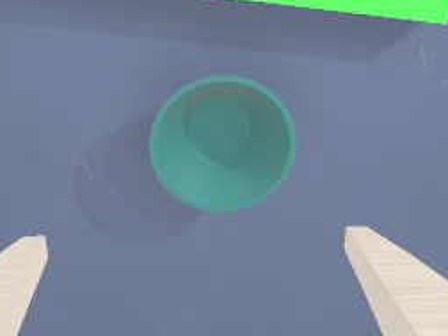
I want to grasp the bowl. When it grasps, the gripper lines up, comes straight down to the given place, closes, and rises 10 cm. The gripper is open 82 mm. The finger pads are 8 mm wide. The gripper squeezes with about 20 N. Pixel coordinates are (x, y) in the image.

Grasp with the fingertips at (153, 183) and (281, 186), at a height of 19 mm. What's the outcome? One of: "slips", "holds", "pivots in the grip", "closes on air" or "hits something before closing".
slips
